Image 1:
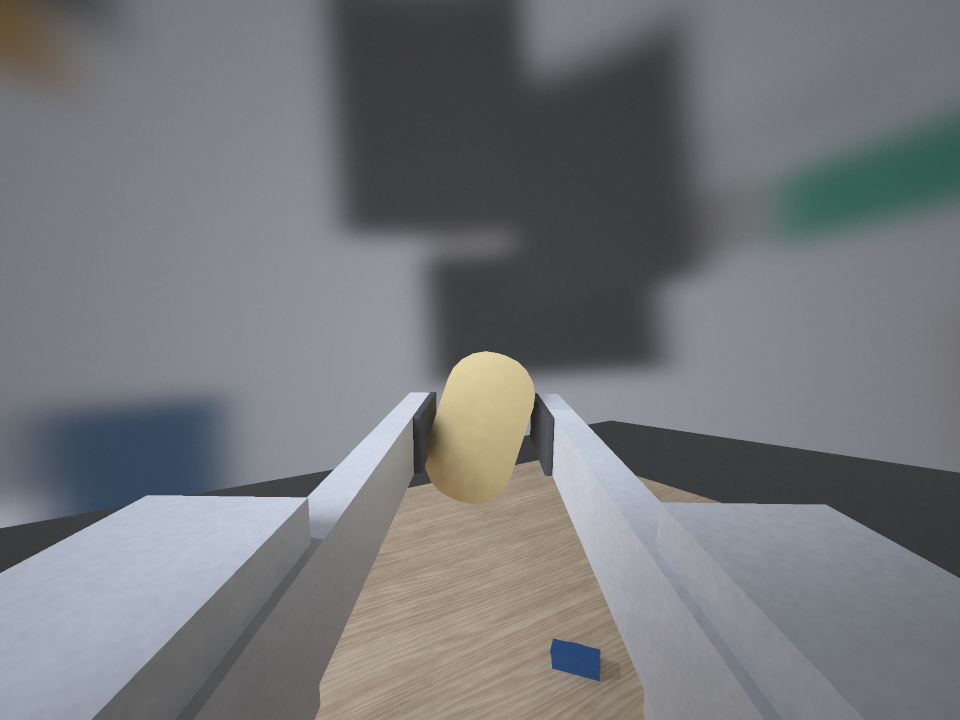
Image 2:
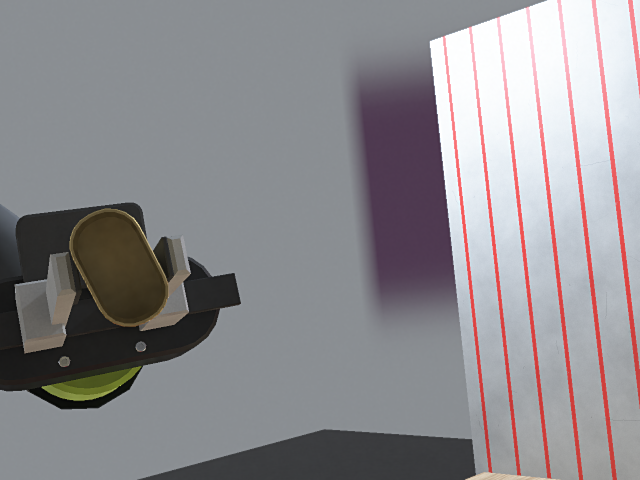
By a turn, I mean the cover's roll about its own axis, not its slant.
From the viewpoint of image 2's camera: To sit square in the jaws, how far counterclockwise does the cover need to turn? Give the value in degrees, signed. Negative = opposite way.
-17.7
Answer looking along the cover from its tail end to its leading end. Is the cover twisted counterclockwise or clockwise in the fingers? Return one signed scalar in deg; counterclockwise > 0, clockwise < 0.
-17.7
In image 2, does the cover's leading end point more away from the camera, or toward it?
toward
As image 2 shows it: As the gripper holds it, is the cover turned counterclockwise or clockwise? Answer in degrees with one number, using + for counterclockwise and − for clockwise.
17.7
